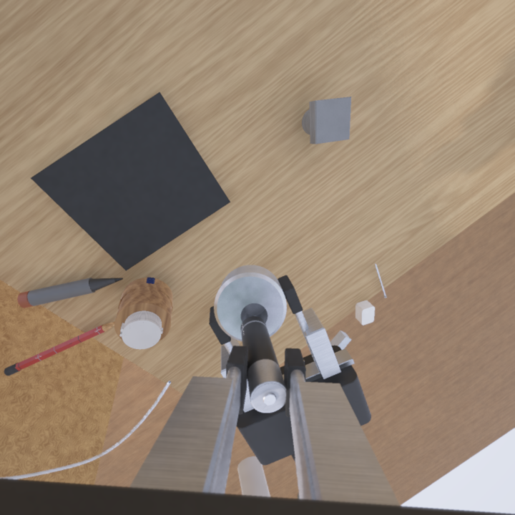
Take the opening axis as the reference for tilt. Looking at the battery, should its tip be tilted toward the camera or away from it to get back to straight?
away
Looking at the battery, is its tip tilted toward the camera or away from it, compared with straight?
toward
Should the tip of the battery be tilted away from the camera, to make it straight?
Yes
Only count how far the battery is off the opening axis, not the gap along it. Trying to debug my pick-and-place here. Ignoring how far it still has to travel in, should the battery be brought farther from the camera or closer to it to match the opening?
Closer
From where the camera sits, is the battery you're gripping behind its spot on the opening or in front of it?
Behind
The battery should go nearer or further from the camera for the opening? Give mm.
Nearer, 7.2 mm.
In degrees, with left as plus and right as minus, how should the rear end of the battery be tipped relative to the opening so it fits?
+7°
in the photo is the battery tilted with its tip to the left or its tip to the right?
left
